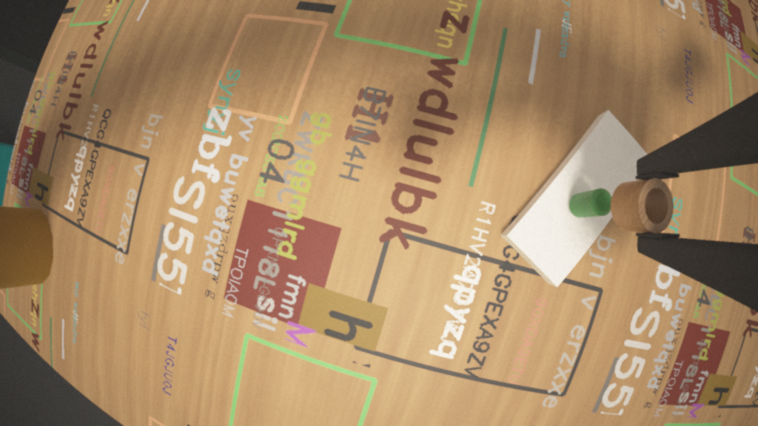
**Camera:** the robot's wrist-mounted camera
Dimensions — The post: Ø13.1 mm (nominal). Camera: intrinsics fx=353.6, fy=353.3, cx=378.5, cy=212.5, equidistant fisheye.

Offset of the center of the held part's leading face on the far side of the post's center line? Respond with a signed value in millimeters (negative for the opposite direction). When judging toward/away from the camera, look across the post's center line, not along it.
+2.6
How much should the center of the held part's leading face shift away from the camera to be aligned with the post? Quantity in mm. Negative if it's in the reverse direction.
-2.6
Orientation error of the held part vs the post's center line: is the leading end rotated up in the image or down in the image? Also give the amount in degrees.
up, 3°
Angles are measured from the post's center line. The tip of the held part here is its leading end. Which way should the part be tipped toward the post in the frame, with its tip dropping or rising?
dropping
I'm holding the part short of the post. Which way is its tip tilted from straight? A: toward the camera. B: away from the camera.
A
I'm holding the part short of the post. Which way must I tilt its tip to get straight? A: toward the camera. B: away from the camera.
B
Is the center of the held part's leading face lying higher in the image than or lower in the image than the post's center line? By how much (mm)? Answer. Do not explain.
lower, 3.6 mm
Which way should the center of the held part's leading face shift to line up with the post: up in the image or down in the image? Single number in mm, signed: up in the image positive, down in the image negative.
+3.6
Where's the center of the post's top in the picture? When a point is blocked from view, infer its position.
[603, 201]
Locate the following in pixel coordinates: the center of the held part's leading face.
[628, 206]
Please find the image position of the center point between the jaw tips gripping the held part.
[645, 206]
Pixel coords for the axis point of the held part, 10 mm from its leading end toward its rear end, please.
[643, 206]
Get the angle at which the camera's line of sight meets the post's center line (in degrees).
32°
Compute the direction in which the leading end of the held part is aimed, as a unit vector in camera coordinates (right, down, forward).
[0.00, 0.00, 1.00]
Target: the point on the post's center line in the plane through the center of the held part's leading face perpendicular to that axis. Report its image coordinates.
[622, 198]
